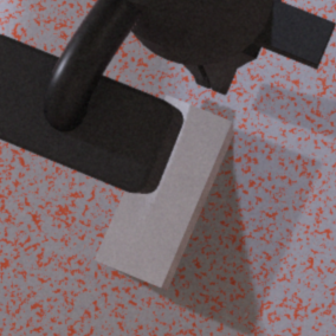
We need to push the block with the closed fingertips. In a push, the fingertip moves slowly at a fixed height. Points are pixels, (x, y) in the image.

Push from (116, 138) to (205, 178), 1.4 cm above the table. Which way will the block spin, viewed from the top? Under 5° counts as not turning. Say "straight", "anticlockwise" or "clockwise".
clockwise
